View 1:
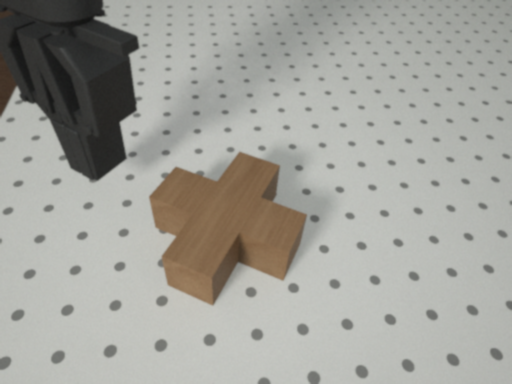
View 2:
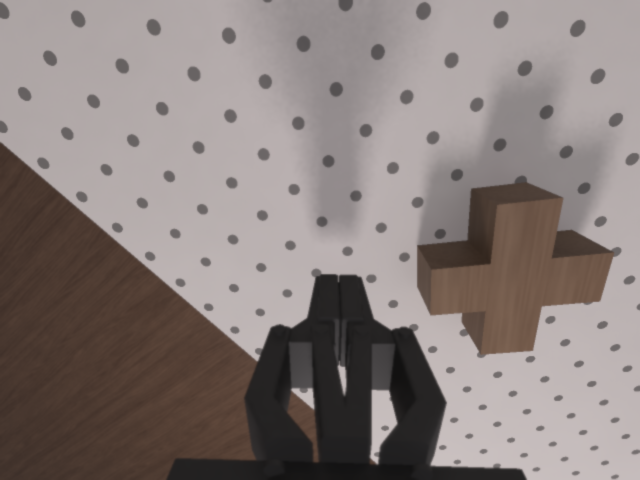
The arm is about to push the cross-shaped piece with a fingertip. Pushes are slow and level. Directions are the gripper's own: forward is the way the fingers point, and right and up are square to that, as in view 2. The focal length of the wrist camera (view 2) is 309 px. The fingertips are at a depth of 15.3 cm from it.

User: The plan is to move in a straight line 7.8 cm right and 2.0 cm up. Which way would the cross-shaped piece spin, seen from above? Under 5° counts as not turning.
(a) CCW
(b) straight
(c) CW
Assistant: c
